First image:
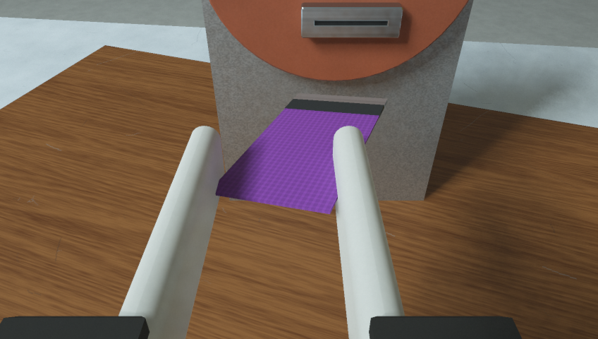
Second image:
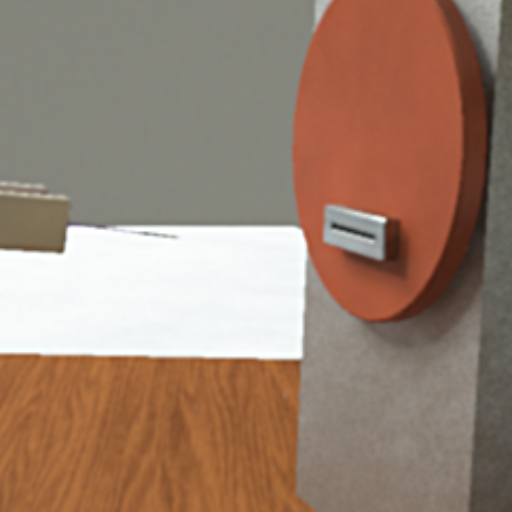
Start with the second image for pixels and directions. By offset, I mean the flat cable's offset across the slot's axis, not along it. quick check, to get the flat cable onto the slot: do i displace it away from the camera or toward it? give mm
toward the camera, 7.2 mm
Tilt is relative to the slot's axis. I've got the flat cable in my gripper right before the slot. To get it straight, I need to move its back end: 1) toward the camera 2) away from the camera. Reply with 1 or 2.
1
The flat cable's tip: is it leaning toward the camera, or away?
toward
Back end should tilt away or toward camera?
toward
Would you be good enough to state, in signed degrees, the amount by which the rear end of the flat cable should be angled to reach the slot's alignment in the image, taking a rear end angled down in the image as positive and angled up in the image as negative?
+8°
